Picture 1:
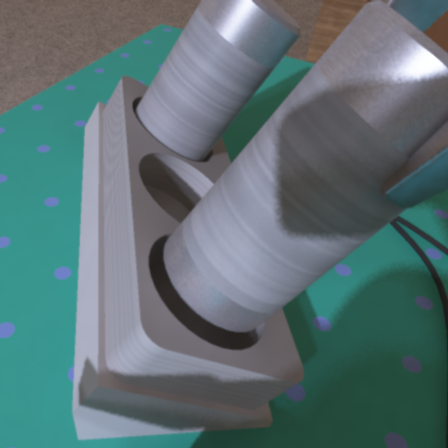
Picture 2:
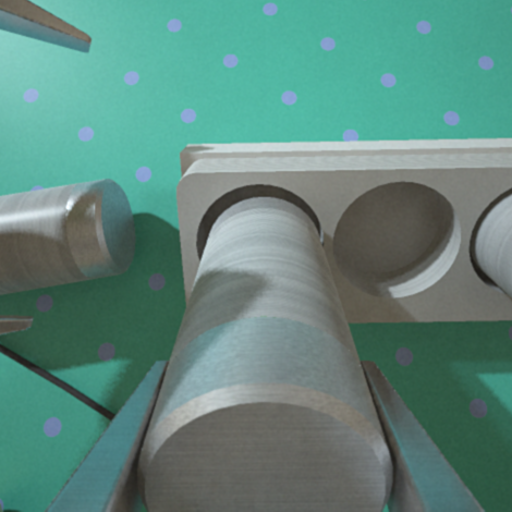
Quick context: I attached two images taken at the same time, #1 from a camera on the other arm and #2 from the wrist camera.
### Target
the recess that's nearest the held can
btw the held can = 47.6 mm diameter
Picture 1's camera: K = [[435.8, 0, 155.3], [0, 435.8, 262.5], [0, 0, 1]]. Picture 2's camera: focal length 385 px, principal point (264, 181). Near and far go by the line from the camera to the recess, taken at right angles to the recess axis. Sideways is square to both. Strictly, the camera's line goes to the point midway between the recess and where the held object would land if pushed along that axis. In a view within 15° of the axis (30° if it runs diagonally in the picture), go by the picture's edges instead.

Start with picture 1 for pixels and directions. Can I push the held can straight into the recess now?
Yes. It's lined up and straight, so guide it straight in.
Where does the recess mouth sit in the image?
(209, 287)
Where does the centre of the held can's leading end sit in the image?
(212, 281)
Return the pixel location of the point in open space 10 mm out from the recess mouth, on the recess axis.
(225, 271)
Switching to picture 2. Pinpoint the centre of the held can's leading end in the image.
(264, 248)
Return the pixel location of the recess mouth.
(260, 244)
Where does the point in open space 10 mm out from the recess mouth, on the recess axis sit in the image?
(259, 256)
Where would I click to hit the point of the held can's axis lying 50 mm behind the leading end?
(264, 324)
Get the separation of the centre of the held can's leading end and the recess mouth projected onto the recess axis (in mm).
2 mm
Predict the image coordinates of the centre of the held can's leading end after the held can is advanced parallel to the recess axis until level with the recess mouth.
(264, 246)
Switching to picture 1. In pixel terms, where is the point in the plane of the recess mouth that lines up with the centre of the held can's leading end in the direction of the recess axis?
(209, 284)
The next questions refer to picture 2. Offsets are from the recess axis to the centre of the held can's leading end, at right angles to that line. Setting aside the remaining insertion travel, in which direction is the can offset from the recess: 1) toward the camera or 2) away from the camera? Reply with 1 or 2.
2
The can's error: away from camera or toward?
Away from the camera.
